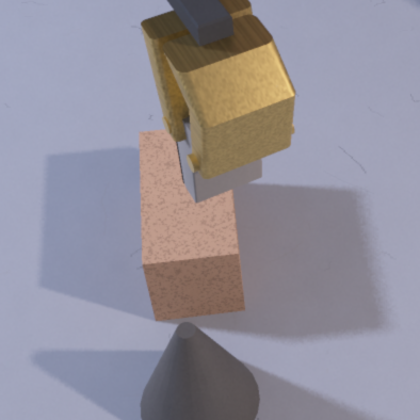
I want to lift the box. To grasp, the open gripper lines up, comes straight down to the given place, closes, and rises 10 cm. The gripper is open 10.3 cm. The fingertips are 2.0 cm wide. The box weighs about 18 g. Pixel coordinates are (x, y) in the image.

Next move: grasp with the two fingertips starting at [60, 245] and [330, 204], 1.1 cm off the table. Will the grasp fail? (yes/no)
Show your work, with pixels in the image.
Way in: clear.
The fingers overlap it by 2.3 cm from their tips.
Width at the pads: 3.3 cm
Once gripped, the pads press on it head-on.
Weight: about 18 g
Center of mass: [191, 219], 0.2 cm horizontally from the middle of where it's gripped
The pads can hold that.
Answer: no
